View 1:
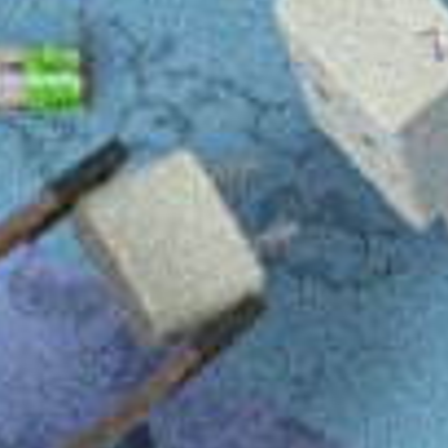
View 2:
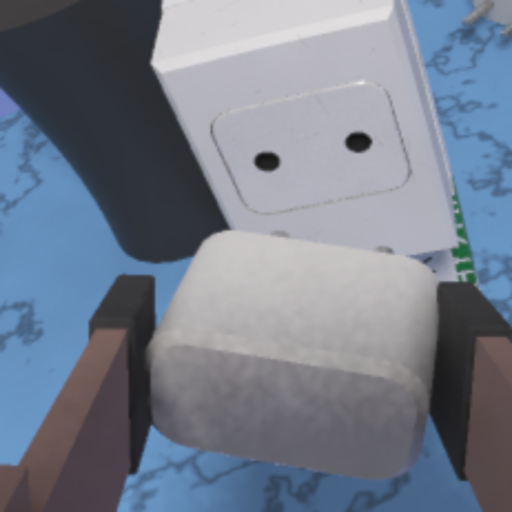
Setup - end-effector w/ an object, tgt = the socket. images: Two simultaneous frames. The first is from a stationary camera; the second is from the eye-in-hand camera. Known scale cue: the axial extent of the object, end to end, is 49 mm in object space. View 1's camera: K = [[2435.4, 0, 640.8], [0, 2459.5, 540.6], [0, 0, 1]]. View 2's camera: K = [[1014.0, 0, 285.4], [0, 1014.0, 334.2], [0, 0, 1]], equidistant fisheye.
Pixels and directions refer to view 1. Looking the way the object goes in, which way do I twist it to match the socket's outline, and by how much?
Counterclockwise, 19°
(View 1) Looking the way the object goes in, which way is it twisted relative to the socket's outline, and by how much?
Clockwise, 19°
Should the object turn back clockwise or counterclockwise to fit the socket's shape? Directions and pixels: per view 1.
counterclockwise
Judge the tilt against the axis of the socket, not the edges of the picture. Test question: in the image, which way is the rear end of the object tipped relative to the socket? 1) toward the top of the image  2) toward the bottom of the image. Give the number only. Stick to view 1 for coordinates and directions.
1
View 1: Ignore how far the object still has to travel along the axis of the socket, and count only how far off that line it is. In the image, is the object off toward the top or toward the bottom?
Bottom
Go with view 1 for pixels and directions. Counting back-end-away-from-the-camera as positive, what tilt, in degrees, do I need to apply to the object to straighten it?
15 degrees
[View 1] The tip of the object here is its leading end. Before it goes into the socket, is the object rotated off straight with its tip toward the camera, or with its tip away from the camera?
It's rotated with its tip away from the camera.
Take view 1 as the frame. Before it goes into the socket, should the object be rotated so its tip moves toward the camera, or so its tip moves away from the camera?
It should be rotated so its tip moves toward the camera.
